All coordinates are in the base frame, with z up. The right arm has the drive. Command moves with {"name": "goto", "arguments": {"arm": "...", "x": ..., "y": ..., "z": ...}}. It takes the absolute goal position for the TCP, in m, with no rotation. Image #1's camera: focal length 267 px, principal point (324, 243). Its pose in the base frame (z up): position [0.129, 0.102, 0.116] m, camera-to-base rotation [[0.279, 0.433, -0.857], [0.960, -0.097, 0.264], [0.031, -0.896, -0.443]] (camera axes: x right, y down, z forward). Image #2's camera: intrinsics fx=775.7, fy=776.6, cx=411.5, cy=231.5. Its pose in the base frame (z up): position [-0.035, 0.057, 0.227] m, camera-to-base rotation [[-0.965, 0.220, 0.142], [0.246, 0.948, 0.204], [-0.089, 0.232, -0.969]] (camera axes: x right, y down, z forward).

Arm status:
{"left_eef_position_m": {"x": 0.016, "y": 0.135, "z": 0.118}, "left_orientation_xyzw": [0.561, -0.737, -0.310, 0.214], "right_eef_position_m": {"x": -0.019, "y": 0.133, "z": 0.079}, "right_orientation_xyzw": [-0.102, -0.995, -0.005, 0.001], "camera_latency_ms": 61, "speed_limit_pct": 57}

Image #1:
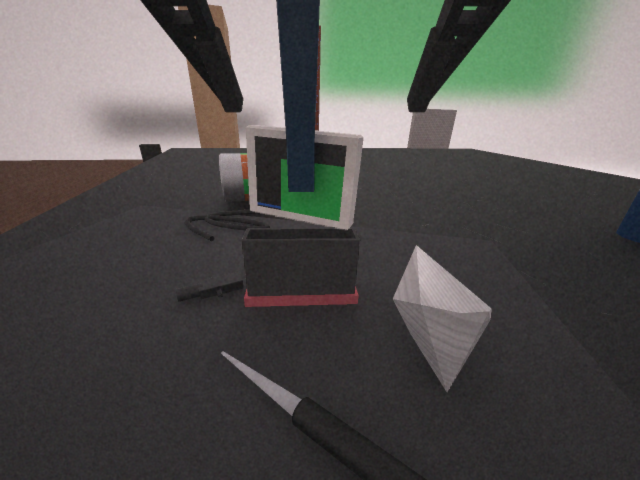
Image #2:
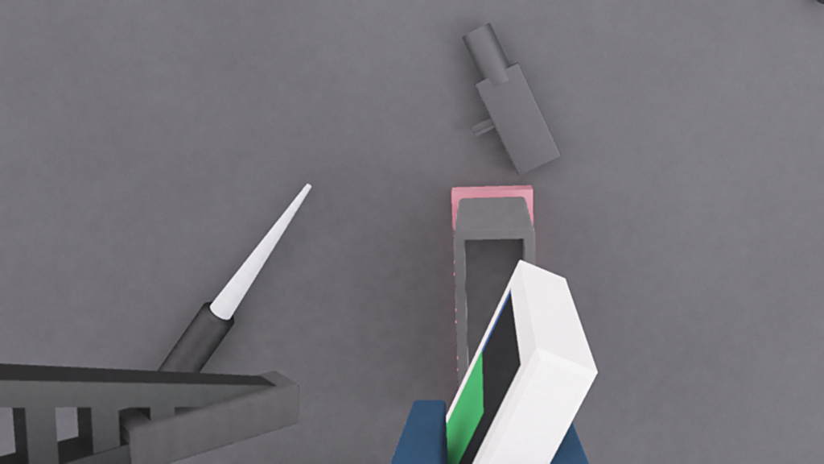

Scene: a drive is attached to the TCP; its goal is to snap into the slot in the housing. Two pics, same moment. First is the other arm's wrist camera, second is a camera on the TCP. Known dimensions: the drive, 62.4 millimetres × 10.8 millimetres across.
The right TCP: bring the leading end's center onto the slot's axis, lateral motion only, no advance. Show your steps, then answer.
Now at {"x": -0.019, "y": 0.133, "z": 0.079}
Move by {"x": -0.002, "y": 0.001, "z": 0.000}
x: -0.019 - 0.002 = -0.021
y: 0.133 + 0.001 = 0.134
z: 0.079 + 0.000 = 0.079
Final answer: {"name": "goto", "arguments": {"arm": "right", "x": -0.021, "y": 0.134, "z": 0.079}}
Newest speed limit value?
57%
